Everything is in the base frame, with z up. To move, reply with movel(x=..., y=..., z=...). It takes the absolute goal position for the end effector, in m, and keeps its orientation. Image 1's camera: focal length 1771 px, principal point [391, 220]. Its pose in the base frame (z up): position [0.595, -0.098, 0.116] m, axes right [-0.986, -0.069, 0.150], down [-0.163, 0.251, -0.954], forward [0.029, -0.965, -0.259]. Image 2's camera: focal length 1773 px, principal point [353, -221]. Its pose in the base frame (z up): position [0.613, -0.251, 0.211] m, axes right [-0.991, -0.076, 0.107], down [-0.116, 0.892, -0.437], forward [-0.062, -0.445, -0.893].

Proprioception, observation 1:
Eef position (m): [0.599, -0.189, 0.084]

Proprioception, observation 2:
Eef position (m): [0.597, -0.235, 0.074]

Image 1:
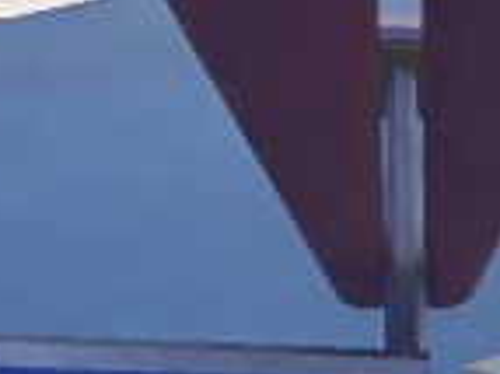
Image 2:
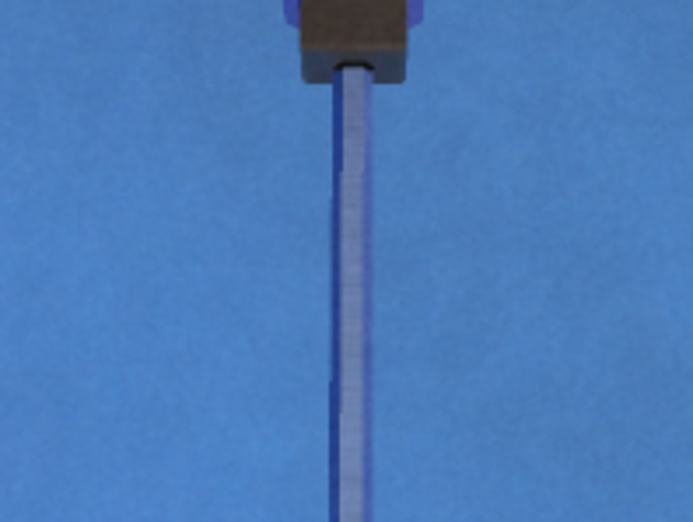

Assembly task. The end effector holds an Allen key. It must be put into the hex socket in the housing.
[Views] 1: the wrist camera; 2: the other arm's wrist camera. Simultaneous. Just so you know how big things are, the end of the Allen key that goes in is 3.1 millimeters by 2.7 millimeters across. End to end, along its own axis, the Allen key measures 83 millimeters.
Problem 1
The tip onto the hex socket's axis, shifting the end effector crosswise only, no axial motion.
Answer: movel(x=0.597, y=-0.235, z=0.074)
